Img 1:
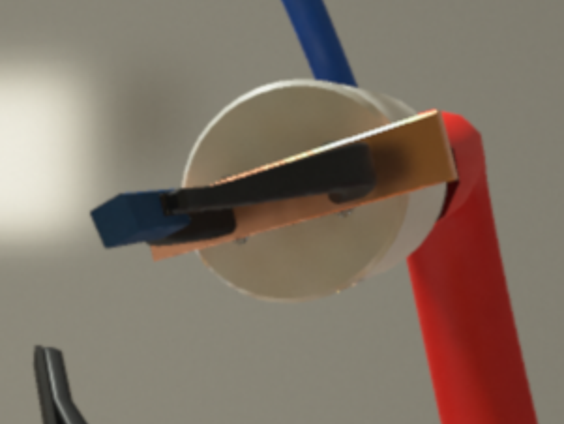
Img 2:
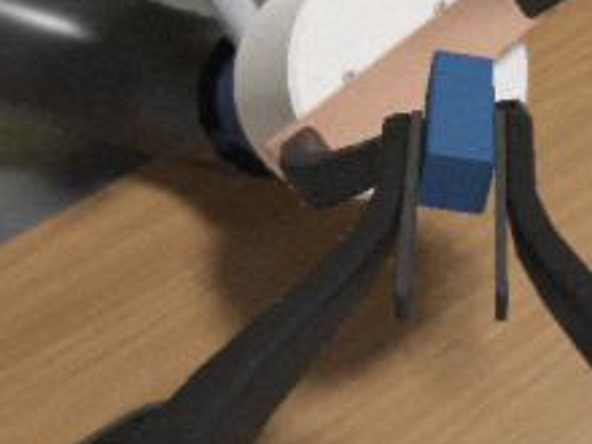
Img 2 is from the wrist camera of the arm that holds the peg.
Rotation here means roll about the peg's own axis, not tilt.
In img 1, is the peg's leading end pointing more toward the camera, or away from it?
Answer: Toward
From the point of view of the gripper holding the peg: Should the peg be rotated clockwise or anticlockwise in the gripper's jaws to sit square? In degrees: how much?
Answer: 11° anticlockwise
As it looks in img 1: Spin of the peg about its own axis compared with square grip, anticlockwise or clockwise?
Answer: Anticlockwise
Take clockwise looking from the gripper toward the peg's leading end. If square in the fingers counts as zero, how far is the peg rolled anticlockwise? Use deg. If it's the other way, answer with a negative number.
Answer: -11
